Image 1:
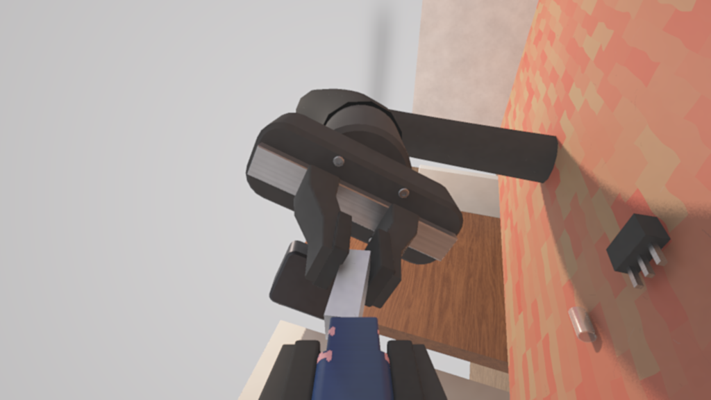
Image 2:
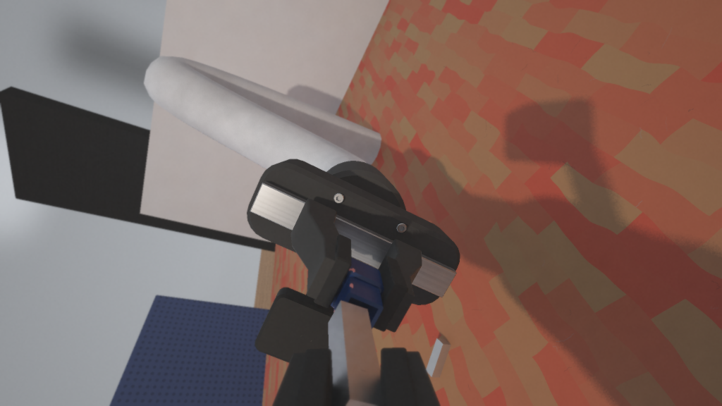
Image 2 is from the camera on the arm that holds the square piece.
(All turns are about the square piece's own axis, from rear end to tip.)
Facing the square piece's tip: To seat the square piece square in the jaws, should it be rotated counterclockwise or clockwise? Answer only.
Clockwise
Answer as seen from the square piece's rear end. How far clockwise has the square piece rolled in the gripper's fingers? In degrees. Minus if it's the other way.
27
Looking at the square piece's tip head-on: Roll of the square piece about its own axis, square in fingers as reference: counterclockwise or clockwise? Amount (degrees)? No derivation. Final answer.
27° counterclockwise
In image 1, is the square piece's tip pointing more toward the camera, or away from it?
Toward
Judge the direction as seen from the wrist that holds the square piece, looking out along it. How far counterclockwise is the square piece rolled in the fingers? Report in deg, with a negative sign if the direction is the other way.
-27
